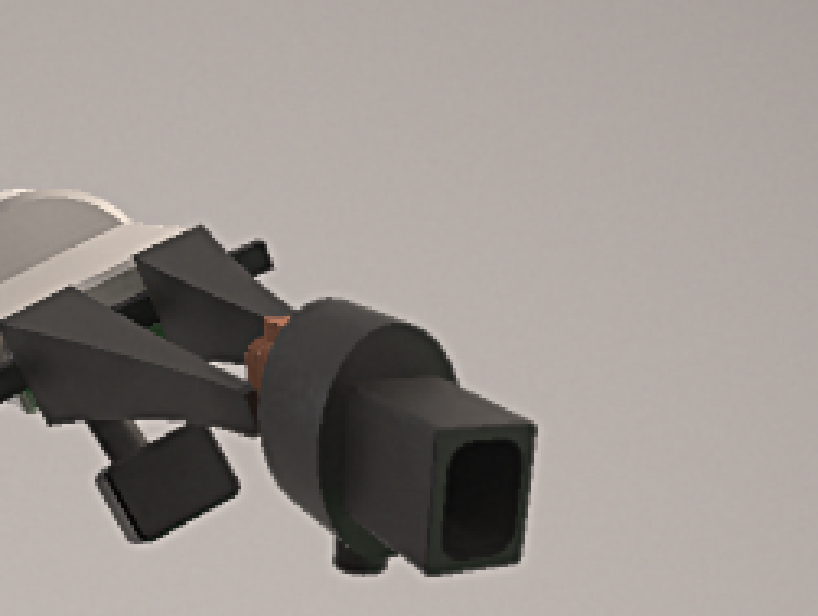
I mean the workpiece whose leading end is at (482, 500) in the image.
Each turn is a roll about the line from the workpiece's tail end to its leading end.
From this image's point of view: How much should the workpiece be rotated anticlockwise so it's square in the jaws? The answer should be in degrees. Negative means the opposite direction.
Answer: 19

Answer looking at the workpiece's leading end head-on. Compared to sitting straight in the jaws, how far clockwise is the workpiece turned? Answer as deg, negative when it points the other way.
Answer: 19

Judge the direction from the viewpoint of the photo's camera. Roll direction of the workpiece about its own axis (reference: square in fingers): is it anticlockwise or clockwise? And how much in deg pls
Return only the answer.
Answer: Clockwise, 19 degrees

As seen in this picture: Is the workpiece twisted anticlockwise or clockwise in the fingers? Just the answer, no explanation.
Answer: Clockwise
